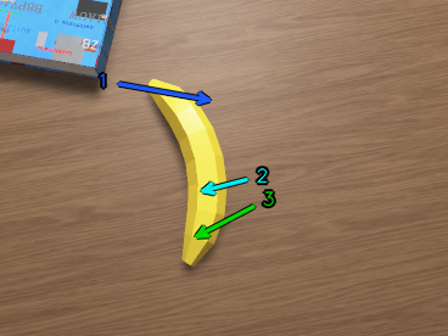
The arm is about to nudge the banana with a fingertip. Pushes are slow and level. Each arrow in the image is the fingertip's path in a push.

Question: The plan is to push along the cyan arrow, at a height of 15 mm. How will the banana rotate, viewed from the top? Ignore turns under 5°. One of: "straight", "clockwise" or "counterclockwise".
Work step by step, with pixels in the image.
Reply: The push goes from [246, 179] to [203, 190].
In the image, it goes mostly left.
The center of mass is at [195, 162].
The push's line passes below the center of mass.
Pushing left, below the center of mass, turns it clockwise.
Answer: clockwise
